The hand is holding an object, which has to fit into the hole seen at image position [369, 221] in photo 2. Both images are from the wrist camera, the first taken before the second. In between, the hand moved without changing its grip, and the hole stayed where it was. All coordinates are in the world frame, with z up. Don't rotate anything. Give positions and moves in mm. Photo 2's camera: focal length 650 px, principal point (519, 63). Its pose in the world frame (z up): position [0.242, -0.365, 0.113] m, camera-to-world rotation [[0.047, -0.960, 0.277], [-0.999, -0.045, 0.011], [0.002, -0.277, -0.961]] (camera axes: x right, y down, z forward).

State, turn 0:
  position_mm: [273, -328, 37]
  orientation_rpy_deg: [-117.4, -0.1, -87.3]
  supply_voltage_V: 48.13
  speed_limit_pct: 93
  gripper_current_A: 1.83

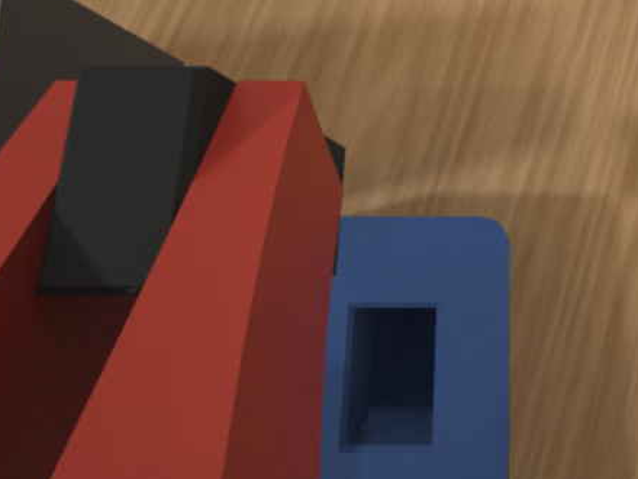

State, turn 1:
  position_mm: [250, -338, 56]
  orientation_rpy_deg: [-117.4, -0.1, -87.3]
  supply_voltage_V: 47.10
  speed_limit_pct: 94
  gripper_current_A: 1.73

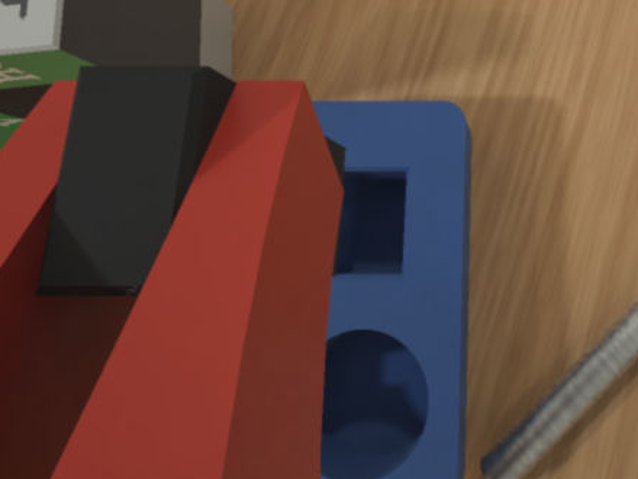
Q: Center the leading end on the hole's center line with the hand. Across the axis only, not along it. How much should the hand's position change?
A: [0, 2, 0]
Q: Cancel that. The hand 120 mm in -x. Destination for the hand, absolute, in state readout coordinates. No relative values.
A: [130, -338, 56]
